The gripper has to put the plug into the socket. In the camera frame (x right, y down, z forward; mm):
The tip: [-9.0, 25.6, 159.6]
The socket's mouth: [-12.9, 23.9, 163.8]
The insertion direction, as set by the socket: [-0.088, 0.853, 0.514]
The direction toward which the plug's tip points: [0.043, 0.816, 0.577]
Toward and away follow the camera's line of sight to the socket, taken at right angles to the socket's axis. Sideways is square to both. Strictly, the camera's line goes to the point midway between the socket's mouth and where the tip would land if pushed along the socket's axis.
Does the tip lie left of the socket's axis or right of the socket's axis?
right
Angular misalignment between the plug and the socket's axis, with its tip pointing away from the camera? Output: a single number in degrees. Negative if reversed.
+4.1
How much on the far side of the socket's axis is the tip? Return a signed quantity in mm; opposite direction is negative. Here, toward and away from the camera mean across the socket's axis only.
-5
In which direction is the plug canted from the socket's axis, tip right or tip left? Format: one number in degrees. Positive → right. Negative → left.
+7.6
